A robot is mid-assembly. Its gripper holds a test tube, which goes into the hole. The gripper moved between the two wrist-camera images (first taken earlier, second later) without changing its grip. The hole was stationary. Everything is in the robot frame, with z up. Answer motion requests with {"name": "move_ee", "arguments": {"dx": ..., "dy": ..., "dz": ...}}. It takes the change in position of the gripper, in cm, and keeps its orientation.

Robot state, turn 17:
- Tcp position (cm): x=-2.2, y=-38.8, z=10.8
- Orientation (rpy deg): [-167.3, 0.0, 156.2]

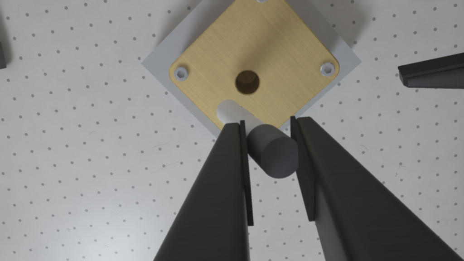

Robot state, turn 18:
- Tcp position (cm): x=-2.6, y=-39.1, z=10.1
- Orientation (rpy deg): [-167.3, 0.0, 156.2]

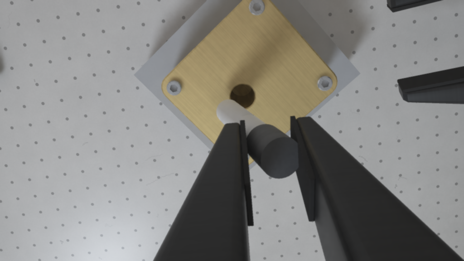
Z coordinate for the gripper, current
10.1 cm
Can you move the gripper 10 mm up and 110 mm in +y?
{"name": "move_ee", "arguments": {"dx": 0.0, "dy": 11.0, "dz": 1.0}}
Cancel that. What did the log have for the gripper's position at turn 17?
x=-2.2, y=-38.8, z=10.8
